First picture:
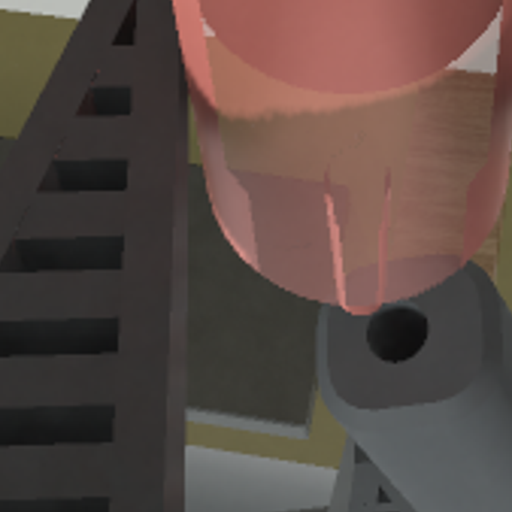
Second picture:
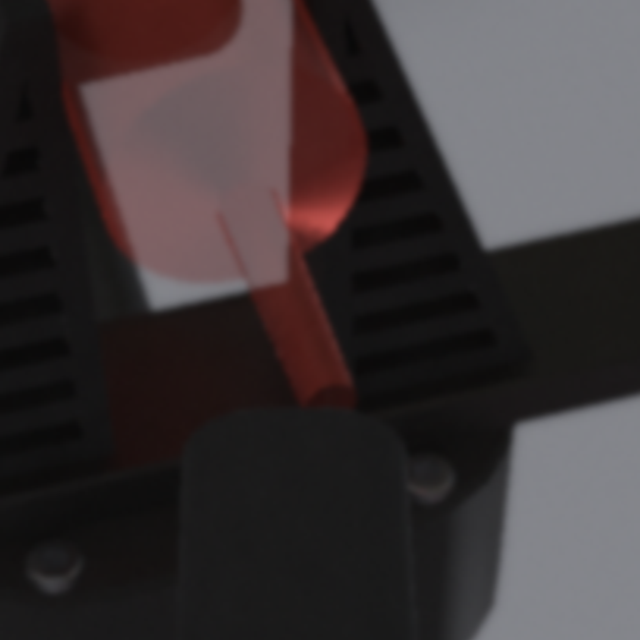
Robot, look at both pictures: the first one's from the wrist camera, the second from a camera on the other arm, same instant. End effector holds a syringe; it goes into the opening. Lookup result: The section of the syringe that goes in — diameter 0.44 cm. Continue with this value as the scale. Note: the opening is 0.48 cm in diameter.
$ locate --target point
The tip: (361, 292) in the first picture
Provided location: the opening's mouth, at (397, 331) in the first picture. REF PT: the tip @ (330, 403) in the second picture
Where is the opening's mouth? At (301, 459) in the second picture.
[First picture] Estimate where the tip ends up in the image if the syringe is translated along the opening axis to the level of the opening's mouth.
(371, 306)

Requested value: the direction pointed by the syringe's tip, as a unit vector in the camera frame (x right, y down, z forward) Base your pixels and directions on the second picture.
[0.29, 0.75, -0.60]

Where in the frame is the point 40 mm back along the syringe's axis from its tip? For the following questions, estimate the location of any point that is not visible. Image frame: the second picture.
(176, 36)

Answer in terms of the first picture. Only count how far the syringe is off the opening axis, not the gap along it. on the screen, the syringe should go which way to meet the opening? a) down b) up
a

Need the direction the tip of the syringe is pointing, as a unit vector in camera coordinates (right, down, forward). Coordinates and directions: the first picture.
[0.02, 0.58, 0.81]

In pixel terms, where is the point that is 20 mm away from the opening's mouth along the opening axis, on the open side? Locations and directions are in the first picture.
(314, 218)

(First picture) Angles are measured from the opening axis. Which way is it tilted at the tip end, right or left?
left

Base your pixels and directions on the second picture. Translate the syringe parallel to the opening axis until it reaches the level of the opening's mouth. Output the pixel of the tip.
(331, 436)

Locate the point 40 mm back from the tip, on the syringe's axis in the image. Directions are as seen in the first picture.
(352, 30)

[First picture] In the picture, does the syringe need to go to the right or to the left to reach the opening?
It needs to go to the right.

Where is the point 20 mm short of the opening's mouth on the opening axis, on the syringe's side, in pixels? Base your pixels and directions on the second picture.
(298, 238)
